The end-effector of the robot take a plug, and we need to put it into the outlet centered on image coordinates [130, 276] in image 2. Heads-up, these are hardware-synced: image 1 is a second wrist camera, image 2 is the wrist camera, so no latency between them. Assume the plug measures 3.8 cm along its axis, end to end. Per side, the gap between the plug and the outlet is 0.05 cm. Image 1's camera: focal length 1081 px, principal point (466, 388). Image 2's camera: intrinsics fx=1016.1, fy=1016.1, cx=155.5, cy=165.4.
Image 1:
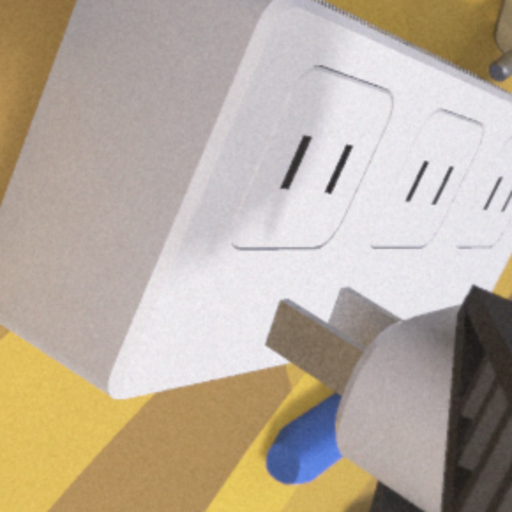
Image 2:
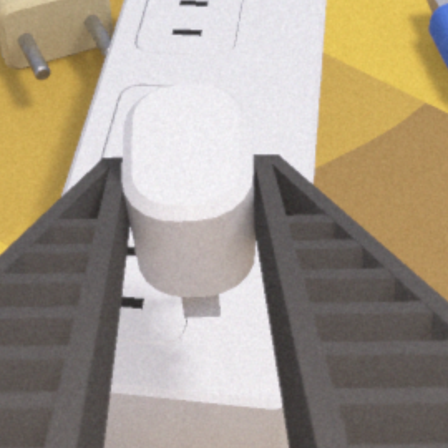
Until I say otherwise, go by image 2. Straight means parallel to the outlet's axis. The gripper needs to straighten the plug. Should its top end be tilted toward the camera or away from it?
away
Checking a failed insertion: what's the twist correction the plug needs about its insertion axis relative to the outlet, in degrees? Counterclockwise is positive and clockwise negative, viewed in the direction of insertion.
-9°
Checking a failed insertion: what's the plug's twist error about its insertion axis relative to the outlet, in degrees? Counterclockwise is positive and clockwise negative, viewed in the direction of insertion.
9°
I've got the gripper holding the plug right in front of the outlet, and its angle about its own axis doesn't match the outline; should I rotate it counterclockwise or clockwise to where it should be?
Rotate it 9° clockwise.
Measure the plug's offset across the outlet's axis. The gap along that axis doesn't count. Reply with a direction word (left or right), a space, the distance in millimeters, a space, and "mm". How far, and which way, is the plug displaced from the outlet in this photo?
right 13.0 mm
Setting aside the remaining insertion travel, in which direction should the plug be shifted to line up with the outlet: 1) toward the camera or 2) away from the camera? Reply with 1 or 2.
2
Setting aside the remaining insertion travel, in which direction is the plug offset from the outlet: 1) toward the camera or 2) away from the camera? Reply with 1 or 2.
1
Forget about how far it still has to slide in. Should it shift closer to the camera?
No
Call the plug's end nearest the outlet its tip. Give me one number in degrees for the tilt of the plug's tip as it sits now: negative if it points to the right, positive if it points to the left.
-2°
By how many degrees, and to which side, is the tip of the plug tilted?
2° to the right
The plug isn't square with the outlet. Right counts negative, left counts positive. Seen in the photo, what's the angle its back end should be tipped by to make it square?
-2°
